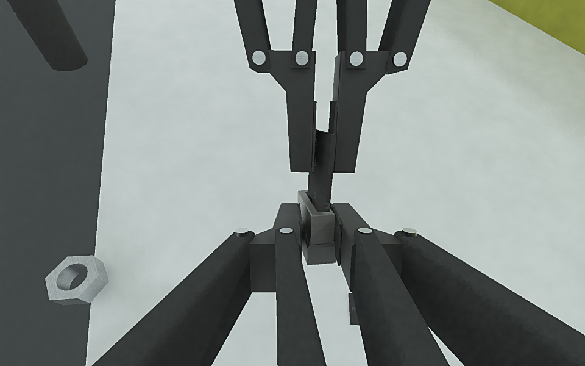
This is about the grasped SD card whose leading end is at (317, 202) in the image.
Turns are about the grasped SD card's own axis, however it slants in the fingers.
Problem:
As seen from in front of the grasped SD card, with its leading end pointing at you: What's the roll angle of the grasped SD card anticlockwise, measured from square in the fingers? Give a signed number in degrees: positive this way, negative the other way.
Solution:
-16
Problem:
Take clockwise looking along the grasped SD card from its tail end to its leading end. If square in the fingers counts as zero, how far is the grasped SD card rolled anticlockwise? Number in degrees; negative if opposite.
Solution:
16
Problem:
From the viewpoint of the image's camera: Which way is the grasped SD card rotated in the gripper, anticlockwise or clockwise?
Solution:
anticlockwise
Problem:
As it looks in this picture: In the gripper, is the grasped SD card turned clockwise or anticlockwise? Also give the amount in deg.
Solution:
anticlockwise, 16°
